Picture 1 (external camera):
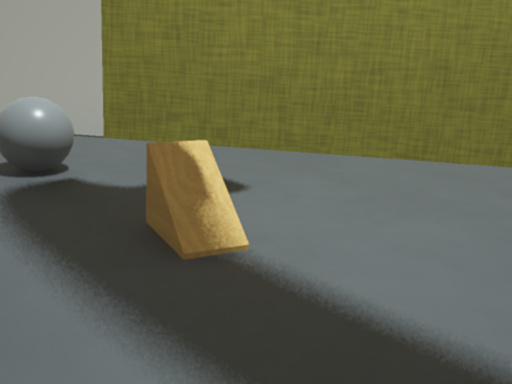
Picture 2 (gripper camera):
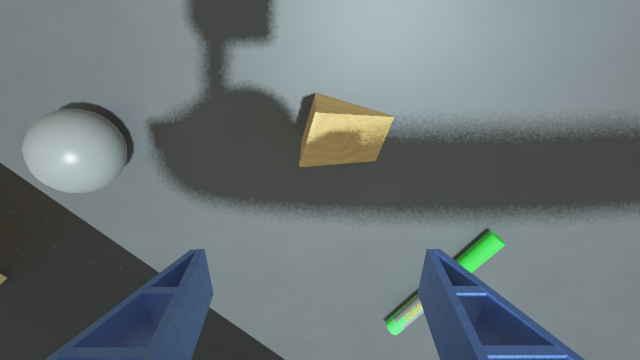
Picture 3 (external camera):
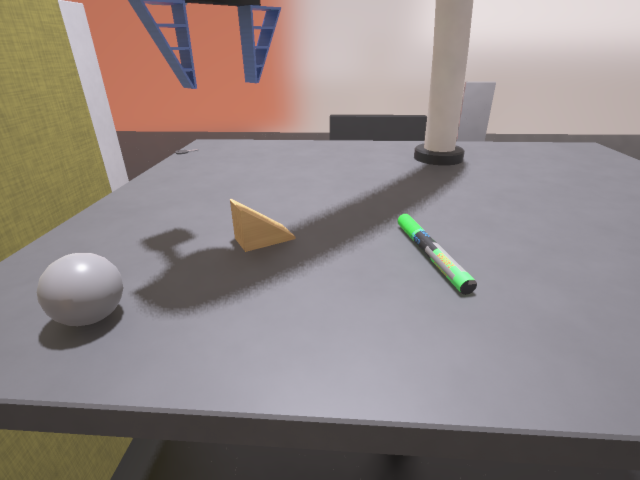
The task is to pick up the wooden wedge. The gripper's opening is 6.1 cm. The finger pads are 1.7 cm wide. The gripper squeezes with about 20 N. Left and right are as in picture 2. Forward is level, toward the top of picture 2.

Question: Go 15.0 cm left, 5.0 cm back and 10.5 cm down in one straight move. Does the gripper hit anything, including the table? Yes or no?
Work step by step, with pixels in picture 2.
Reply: Path of the gripper's tip: (316, 272) to (81, 214)
Height above the table: 16.1 cm to 5.6 cm
Nothing is in the way.
Answer: No
